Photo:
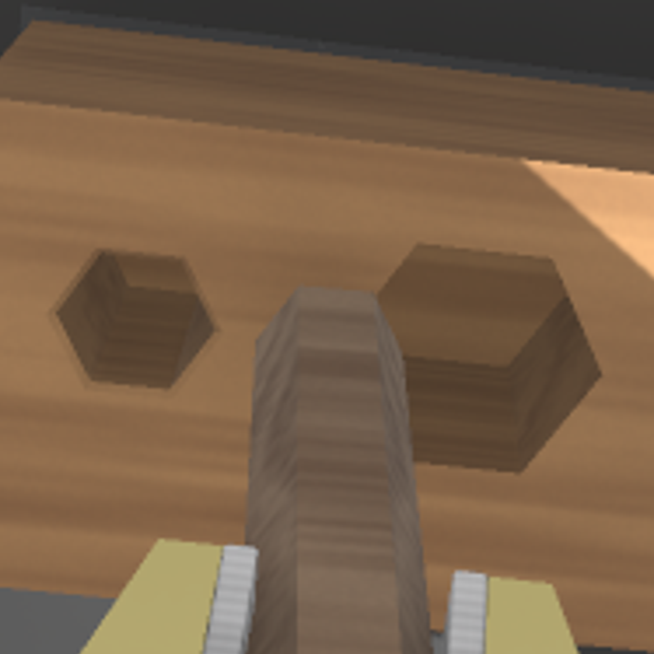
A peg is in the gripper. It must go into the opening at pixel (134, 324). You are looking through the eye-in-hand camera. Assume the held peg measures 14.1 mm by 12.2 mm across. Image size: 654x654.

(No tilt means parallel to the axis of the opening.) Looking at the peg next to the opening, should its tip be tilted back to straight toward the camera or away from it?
Its tip should be tilted back away from the camera.
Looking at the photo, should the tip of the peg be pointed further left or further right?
It should be pointed further right.
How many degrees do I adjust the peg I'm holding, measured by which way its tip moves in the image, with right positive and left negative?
4°
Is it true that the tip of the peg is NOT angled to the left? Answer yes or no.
no
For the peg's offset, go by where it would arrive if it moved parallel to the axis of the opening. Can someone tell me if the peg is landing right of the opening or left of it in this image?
It's landing right of it.
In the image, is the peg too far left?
No
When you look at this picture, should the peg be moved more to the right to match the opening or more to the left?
left
